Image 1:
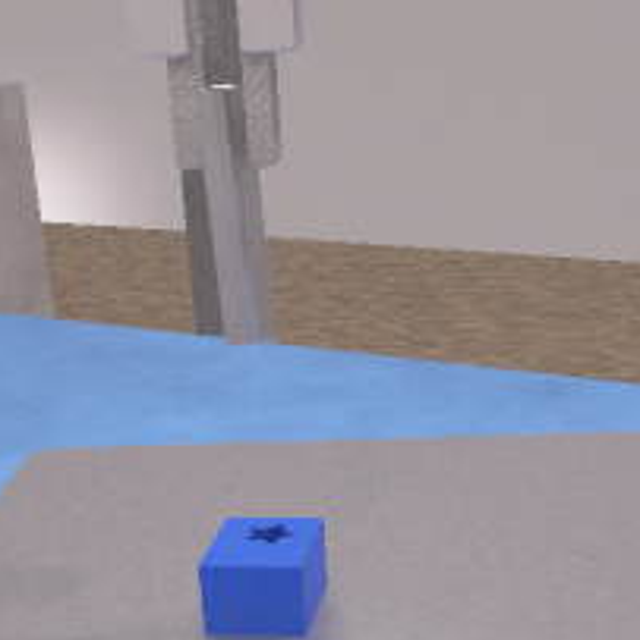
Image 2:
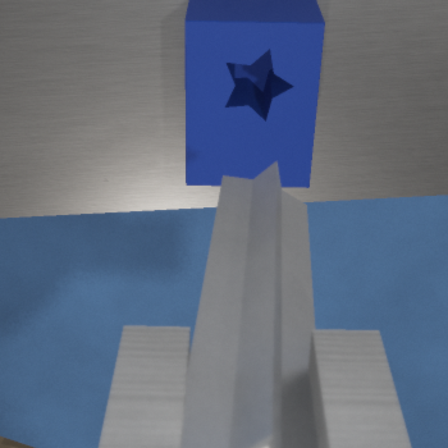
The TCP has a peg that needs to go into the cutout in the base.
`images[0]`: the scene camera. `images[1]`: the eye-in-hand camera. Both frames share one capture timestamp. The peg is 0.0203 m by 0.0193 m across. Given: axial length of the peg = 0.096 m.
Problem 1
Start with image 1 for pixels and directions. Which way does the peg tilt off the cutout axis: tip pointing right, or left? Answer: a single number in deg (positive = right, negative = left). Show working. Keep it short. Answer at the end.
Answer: Tip at (251, 342)
50 mm back along its center line: (235, 212)
If it were straight, that would be at (240, 213)
The difference has a component of 5.5 px left
At about 2.63 px/mm, that's 5.5 / 2.63 = 2.1 mm
Its tail end leans asin(2.1 / 50) = 2° that way, so its tip points right
Final answer: 2
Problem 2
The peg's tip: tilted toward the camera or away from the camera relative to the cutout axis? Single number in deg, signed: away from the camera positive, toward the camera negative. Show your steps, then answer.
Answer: If it were straight, the peg would be seen about 76° from end-on
It's seen about 79° from end-on
Its tail end leans 79 - 76 = 3° away from the camera, so its tip points toward the camera
Final answer: -3
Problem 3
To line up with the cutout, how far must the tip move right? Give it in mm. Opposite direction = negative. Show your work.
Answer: Tip at (251, 342), cutout at (269, 534)
Gap along the axis ≈ 81.7 mm
Pushed straight in, it lands at (266, 534)
Its miss has a component of 2.9 px left
Scale that way ≈ 2.41 px/mm
Offset = 2.9 / 2.41 = 1.2 mm
Final answer: 1.2
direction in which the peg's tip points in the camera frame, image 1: [0.11, 0.92, 0.37]
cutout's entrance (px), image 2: (256, 85)
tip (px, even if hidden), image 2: (260, 202)
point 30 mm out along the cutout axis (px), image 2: (258, 119)
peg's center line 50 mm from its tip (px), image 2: (253, 312)
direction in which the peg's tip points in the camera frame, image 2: [0.08, -0.54, 0.84]
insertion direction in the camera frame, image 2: [0.03, -0.59, 0.81]
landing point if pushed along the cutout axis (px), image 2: (252, 88)
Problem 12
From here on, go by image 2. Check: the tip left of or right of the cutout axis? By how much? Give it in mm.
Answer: left, 1.1 mm
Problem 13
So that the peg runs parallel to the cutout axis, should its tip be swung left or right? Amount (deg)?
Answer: left, 3°
